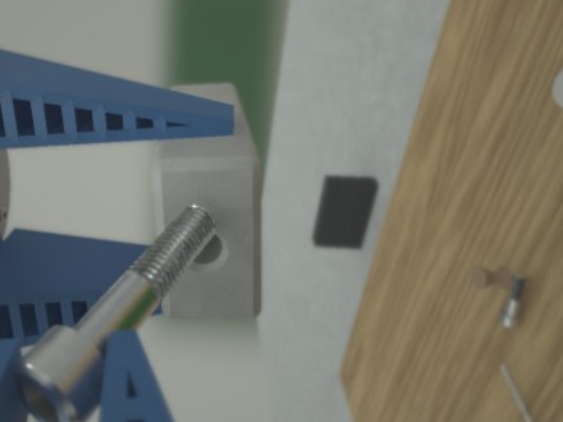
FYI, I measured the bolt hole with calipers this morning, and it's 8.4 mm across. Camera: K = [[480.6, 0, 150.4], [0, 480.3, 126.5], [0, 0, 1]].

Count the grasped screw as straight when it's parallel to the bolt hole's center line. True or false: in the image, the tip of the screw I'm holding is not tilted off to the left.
True
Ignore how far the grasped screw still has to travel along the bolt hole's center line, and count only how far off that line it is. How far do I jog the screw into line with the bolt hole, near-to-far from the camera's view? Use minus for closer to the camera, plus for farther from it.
+8.6 mm
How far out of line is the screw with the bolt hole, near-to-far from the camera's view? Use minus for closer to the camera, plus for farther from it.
-8.6 mm
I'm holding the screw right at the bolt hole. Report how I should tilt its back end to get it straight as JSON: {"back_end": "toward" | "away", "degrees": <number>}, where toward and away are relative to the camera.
{"back_end": "toward", "degrees": 9}
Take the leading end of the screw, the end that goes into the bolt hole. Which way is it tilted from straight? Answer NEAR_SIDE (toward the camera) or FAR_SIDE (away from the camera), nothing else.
NEAR_SIDE
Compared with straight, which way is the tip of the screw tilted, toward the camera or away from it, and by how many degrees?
Toward the camera, 9°
